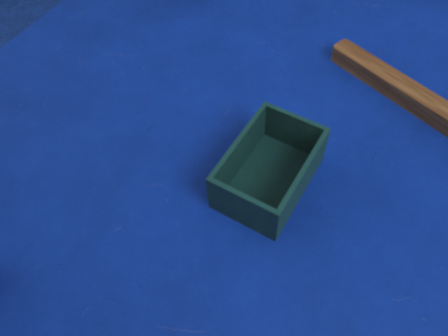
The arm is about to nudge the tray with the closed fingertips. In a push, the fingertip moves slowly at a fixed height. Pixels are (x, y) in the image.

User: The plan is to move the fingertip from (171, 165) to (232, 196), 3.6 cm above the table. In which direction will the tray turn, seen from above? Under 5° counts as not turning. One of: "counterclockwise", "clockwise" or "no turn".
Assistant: counterclockwise
